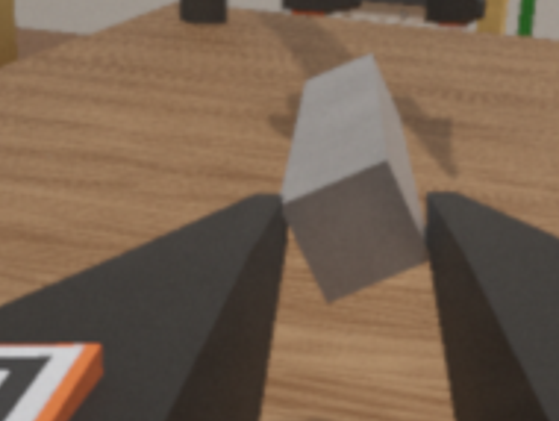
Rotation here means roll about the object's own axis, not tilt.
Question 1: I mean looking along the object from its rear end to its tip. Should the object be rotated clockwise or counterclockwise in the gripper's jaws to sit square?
Clockwise

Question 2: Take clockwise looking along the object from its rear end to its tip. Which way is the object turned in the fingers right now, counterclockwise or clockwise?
Counterclockwise
